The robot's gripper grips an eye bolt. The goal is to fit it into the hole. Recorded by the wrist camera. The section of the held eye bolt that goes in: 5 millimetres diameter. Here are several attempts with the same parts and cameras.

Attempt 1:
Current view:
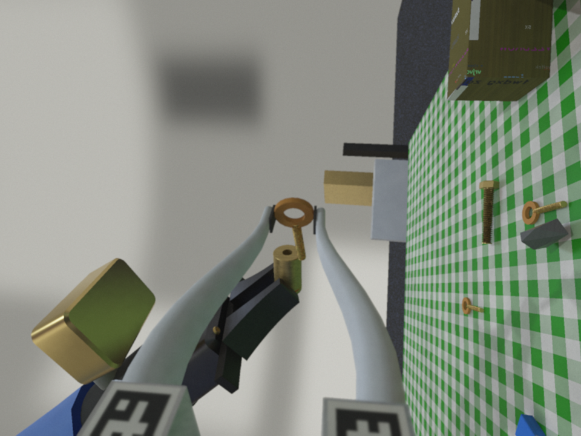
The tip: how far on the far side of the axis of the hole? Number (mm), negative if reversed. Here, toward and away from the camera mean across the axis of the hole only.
-7
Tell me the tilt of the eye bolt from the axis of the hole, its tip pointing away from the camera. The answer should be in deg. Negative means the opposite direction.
20
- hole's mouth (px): (287, 252)
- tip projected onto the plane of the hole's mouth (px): (302, 258)

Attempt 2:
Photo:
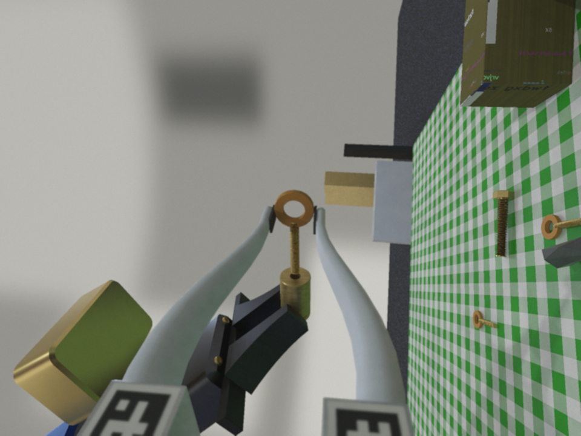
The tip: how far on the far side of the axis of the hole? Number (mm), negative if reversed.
0
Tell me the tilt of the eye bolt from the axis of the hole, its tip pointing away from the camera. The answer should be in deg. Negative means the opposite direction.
0
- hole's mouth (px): (295, 275)
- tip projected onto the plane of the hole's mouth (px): (295, 275)

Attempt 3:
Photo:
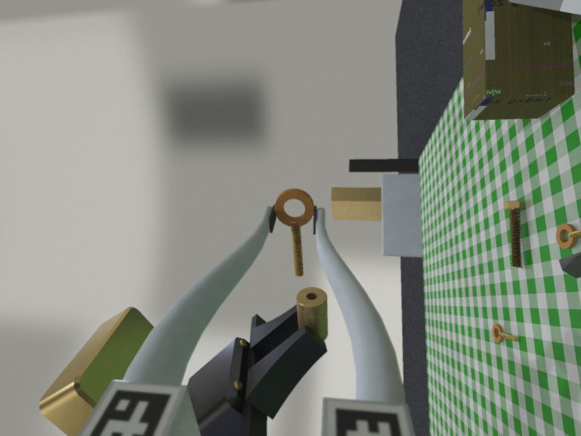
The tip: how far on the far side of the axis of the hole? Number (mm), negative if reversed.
1
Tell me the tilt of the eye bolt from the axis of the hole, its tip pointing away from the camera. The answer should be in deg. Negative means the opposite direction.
-2
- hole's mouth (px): (311, 296)
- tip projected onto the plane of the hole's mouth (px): (300, 296)

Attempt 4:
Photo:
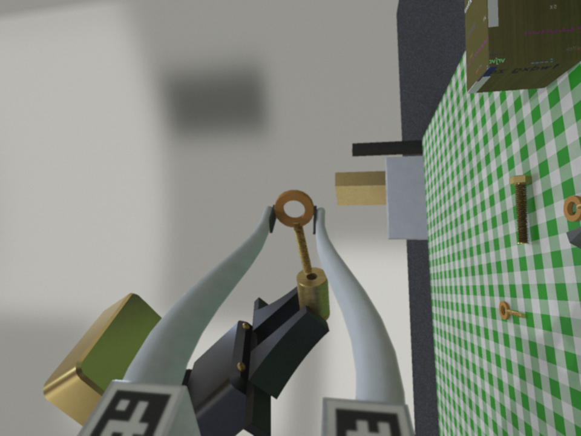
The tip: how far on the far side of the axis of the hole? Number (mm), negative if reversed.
0
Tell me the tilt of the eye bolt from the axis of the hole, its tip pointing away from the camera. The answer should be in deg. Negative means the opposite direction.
-1
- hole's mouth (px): (311, 276)
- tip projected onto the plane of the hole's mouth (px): (308, 276)

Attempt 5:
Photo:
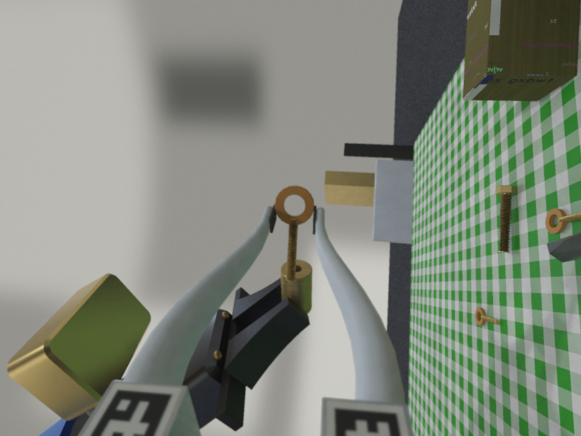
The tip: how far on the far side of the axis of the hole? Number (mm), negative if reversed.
-11
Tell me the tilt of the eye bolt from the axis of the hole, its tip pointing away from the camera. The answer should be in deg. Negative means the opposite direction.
-20
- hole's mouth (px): (296, 268)
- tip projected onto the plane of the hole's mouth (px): (290, 281)

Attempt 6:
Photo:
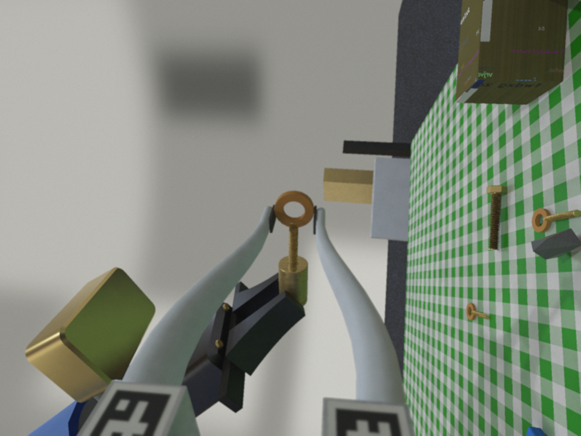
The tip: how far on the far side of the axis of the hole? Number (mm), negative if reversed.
-8
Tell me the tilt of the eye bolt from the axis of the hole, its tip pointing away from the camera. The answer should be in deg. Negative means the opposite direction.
2
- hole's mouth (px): (293, 263)
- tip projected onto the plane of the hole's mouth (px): (292, 272)

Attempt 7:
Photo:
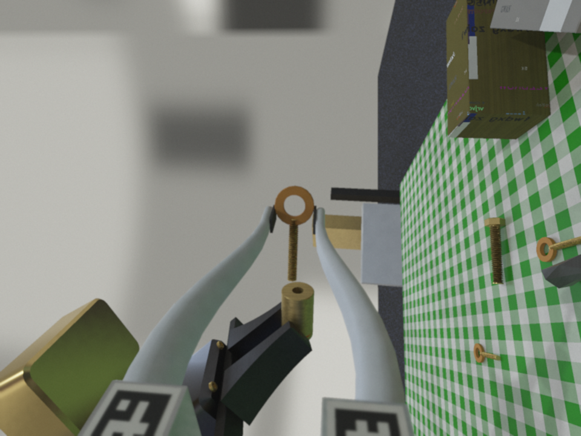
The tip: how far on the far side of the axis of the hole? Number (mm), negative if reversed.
-1
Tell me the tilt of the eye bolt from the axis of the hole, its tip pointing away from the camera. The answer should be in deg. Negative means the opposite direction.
-11
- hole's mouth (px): (297, 290)
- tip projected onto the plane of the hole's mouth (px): (291, 291)
